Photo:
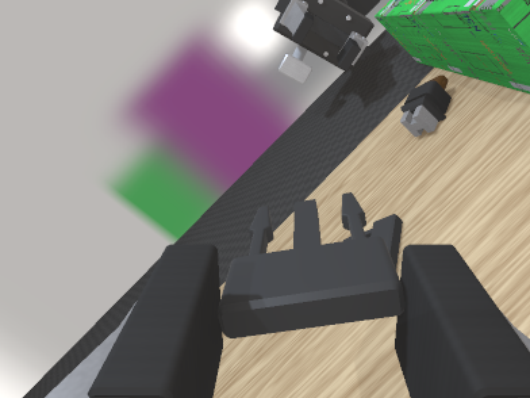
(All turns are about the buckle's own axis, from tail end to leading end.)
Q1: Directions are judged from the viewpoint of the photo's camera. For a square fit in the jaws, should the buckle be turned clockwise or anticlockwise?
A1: clockwise
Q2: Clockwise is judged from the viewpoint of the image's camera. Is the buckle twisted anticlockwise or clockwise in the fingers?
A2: anticlockwise
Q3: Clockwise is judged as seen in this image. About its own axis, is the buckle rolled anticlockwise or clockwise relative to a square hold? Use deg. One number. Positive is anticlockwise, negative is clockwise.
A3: +11
